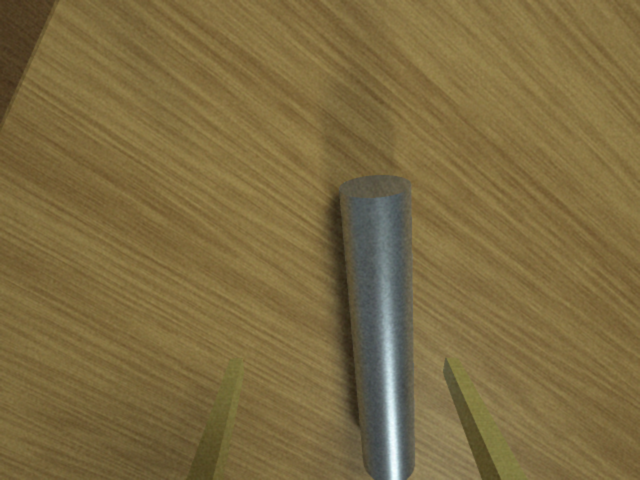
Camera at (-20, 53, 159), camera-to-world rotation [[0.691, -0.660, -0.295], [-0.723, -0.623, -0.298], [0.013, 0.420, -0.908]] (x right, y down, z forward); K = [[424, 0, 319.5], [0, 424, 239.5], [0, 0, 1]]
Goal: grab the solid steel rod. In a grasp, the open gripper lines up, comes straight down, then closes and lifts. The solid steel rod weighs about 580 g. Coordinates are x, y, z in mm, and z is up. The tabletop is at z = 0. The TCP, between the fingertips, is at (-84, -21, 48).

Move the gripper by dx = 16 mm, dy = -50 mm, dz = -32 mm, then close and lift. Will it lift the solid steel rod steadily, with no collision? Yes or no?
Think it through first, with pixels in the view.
Open fingertips: (370, 354) and (526, 353)
Their height above the table: 16 mm
Way in: a finger hits the solid steel rod at (372, 361).
Answer: No
